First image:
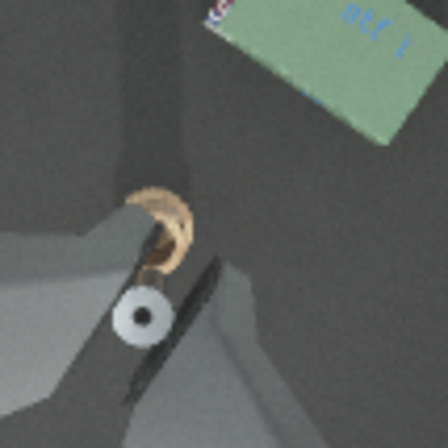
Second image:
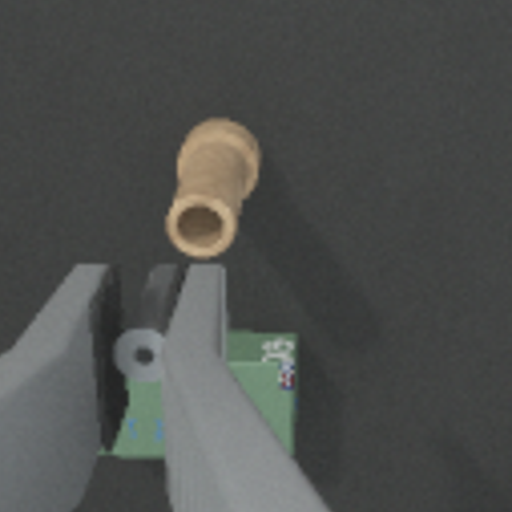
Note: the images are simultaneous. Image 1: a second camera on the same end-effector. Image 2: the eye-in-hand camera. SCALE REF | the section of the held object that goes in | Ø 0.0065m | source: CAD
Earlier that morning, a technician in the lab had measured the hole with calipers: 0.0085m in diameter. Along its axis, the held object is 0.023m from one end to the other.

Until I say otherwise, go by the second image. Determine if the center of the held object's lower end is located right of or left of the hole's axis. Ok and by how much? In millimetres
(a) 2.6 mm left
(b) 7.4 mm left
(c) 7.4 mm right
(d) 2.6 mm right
a
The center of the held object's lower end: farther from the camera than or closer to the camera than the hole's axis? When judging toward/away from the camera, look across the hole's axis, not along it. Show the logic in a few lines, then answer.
Tip at (168, 281), hole at (200, 227)
Gap along the axis ≈ 26.8 mm
Pushed straight in, it lands at (190, 210)
Its miss has a component of 14.2 px closer to the camera
Scale that way ≈ 4.99 px/mm
Offset = 14.2 / 4.99 = 2.8 mm
So: closer
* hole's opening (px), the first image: (152, 243)
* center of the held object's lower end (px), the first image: (148, 285)
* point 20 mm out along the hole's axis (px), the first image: (151, 257)
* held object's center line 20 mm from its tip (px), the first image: (143, 311)
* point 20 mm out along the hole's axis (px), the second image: (186, 280)
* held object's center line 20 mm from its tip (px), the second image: (147, 344)
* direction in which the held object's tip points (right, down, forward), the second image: [0.03, -0.50, 0.87]
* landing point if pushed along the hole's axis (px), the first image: (149, 264)
